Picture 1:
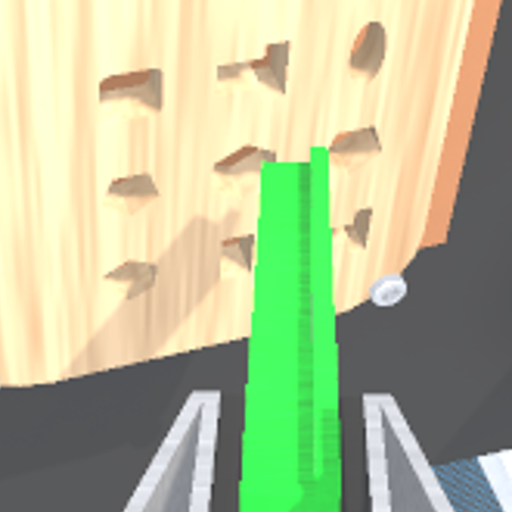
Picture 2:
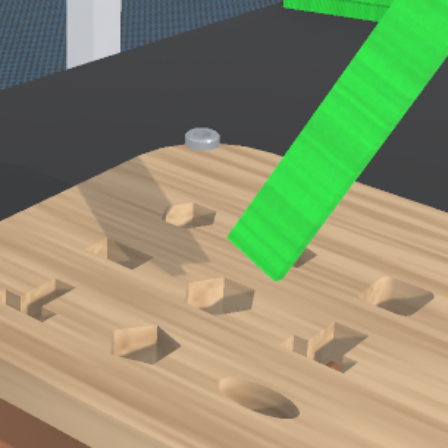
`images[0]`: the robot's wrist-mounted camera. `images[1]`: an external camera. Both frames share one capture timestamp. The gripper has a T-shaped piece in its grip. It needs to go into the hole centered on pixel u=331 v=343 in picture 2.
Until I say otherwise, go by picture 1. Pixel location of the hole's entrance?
[252, 75]

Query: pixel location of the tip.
[294, 176]

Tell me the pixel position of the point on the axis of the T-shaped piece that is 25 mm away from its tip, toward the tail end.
[293, 253]

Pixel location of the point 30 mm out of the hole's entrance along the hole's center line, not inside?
[321, 218]

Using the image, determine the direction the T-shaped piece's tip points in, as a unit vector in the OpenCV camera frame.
[0.02, -0.37, 0.93]

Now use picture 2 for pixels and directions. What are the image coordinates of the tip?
[265, 257]

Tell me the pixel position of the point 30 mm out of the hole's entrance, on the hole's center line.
[349, 161]

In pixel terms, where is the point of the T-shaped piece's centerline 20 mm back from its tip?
[343, 150]

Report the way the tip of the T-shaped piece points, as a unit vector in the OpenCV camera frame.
[-0.52, 0.78, 0.35]

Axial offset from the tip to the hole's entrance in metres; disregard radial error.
0.0122 m

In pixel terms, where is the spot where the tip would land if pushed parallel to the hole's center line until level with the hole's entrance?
[260, 327]

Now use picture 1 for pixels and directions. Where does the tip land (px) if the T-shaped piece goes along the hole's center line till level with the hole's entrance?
[268, 121]

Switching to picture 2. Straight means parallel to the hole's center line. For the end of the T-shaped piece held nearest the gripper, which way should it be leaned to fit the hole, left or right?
left

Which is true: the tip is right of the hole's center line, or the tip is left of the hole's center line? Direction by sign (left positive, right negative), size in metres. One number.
0.0108

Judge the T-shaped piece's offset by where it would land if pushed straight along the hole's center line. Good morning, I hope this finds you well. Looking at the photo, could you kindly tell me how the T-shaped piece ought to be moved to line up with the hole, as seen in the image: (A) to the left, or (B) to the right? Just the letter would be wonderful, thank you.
B

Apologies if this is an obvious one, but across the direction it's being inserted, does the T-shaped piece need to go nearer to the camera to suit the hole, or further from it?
nearer

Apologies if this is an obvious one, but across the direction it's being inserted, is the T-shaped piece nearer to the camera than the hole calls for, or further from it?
further

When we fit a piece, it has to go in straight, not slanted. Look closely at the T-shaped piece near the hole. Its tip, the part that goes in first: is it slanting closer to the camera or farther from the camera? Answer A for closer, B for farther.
A
